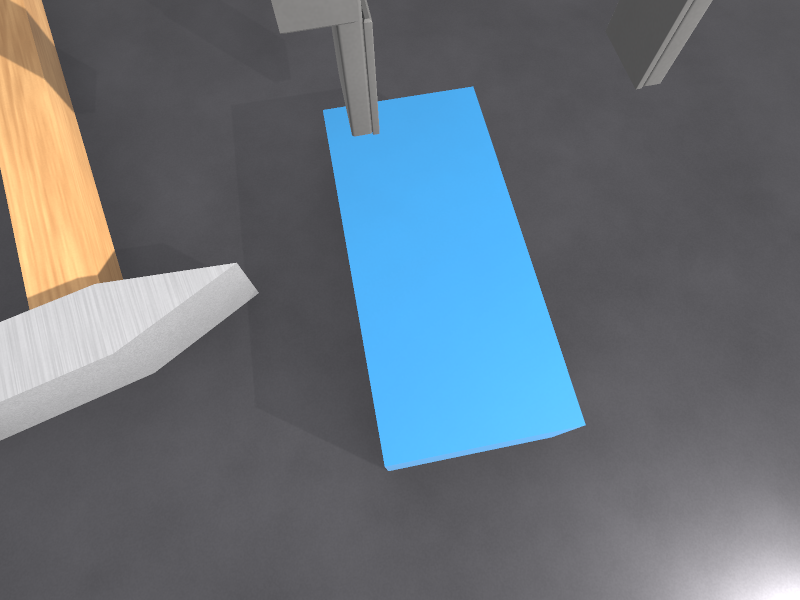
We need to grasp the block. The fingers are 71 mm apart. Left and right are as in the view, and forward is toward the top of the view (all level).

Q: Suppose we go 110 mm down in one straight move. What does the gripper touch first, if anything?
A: The block
